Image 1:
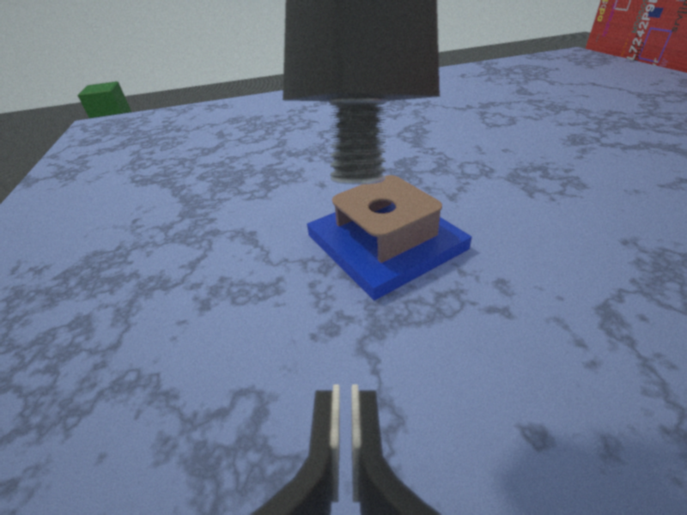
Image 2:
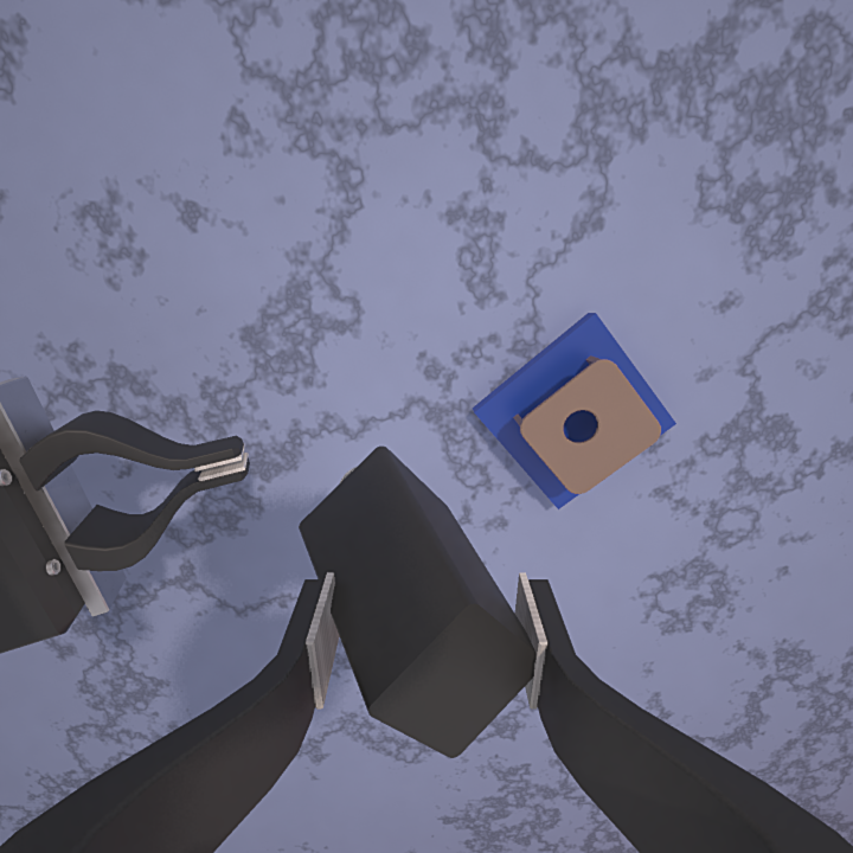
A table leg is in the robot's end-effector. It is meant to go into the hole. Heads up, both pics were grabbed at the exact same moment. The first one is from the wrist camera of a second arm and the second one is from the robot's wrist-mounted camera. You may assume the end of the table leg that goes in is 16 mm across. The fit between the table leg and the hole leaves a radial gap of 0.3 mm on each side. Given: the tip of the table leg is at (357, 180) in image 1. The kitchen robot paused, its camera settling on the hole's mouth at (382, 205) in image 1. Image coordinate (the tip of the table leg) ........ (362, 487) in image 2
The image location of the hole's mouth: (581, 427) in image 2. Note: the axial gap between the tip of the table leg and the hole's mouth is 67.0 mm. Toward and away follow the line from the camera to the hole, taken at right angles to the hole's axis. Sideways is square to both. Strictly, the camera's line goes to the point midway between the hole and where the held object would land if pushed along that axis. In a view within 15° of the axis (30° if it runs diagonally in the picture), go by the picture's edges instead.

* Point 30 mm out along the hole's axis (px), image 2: (607, 449)
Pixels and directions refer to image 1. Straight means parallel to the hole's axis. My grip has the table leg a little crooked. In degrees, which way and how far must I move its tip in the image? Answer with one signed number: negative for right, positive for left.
-2°
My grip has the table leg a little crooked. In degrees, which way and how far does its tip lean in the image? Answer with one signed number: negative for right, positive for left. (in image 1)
2°
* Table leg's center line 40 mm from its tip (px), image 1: (358, 13)
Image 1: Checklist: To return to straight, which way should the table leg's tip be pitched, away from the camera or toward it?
The tip should be pitched 20° away from the camera.
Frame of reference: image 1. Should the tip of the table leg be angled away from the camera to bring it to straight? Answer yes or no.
yes
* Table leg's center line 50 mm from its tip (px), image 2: (411, 583)
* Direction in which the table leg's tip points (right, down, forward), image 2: [-0.34, -0.28, 0.90]
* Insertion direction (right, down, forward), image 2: [0.00, -0.29, 0.96]
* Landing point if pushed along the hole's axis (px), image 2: (383, 426)
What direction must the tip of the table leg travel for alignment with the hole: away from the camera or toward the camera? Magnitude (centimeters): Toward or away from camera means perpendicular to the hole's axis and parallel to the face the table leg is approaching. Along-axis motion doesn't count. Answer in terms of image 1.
Away, 9.26 cm
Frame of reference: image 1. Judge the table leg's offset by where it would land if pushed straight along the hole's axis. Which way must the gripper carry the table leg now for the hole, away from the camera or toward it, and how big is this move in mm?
Away from the camera, 92.6 mm.
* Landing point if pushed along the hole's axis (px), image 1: (365, 330)
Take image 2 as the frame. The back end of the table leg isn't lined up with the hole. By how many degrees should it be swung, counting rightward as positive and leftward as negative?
-18°
